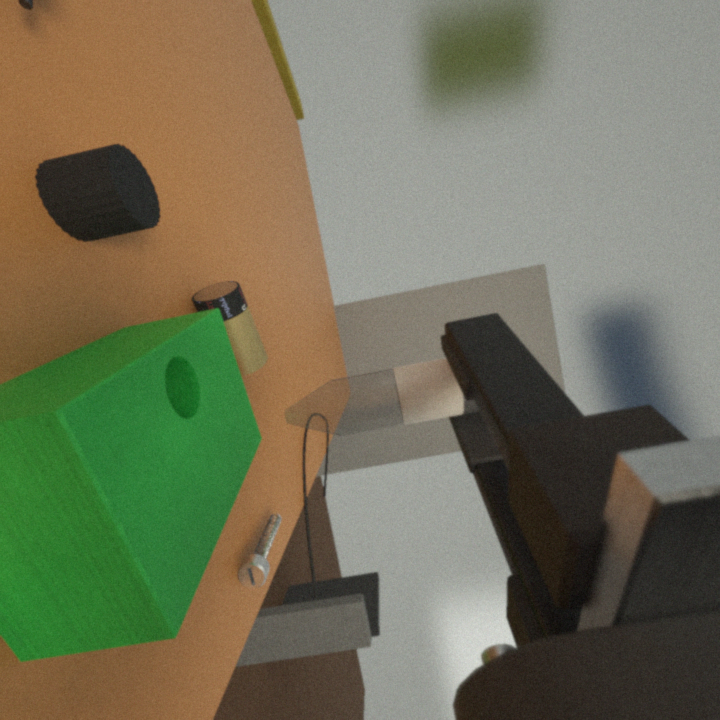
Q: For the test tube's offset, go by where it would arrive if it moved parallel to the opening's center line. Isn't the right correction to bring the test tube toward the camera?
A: No
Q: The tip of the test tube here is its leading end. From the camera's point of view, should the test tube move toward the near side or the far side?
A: Toward the far side.
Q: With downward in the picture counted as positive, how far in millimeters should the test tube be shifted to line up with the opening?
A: -16.6 mm
